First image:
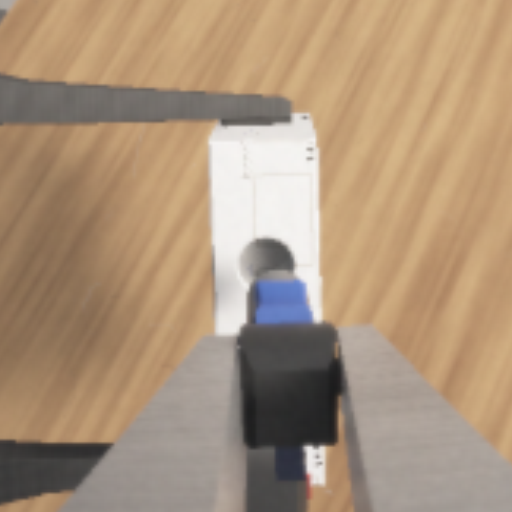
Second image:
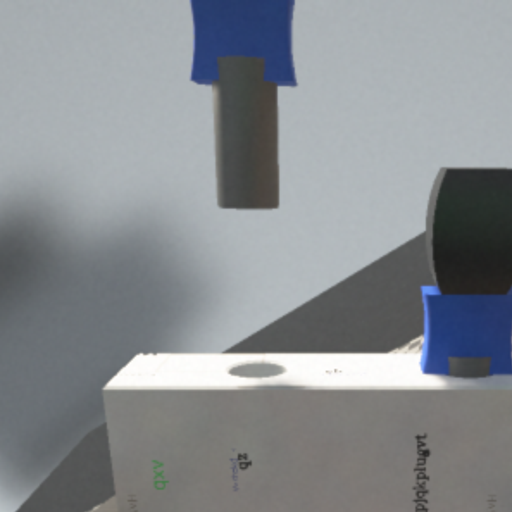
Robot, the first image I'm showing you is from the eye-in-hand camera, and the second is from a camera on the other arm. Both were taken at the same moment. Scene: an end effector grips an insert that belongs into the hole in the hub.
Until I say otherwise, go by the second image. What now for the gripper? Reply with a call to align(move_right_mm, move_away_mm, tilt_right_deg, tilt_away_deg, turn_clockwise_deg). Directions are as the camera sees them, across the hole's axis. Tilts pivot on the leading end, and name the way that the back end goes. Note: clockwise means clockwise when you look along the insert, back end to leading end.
align(0.2, -2.1, -1, -2, 0)
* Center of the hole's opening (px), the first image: [266, 265]
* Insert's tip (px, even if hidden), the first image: [277, 297]
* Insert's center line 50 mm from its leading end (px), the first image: [292, 408]
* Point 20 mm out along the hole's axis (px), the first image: [264, 292]
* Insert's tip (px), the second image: [248, 207]
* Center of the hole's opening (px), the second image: [258, 368]
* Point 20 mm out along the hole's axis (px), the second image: [252, 247]
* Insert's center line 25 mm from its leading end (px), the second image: [243, 32]
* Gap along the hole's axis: 26.0 mm
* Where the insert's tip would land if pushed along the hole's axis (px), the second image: [256, 365]
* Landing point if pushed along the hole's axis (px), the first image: [277, 262]
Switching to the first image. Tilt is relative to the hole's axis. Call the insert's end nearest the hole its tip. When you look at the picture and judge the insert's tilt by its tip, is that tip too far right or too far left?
The tip is too far left.
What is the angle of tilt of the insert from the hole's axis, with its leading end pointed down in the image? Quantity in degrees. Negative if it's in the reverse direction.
-1
